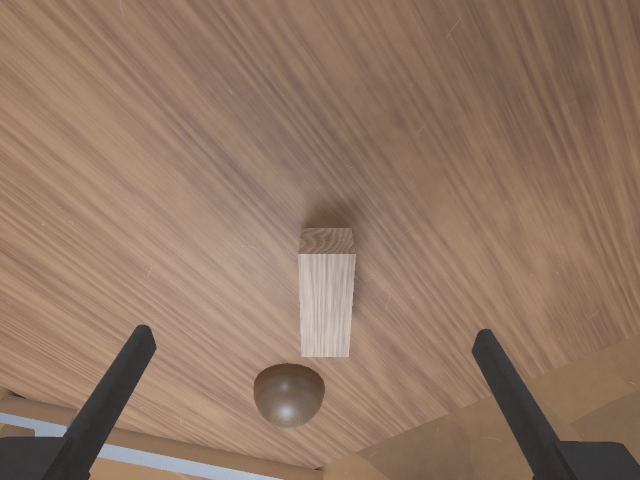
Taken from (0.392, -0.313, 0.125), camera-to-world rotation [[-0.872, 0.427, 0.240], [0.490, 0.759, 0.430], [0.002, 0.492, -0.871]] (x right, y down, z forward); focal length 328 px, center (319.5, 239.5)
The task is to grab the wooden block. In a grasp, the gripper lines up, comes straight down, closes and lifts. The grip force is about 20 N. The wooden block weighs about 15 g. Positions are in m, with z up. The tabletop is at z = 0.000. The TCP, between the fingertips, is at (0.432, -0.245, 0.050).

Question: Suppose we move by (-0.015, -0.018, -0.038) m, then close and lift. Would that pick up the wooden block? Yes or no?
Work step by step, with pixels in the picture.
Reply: Open fingertips: (194, 219) and (458, 224)
Their height above the table: 0.012 m
Way in: clear.
Between the pads: nothing. They close 0.003 m to the side of it.
Answer: No
